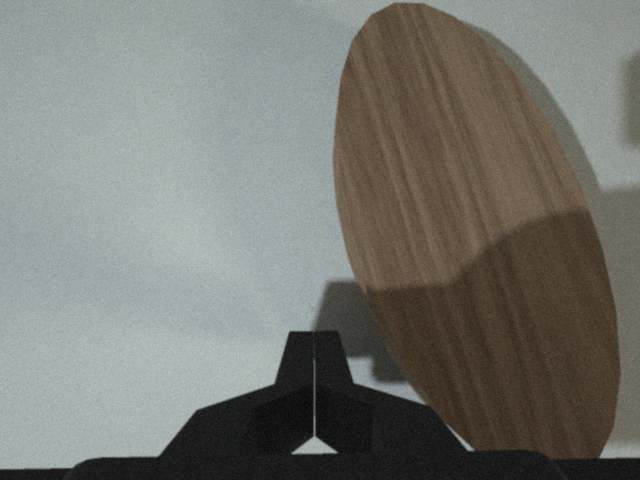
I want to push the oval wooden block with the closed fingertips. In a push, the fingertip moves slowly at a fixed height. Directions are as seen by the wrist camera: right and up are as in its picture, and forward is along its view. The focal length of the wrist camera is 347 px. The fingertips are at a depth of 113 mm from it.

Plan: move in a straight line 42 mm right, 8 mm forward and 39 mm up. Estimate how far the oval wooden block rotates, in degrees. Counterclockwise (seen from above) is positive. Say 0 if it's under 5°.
0
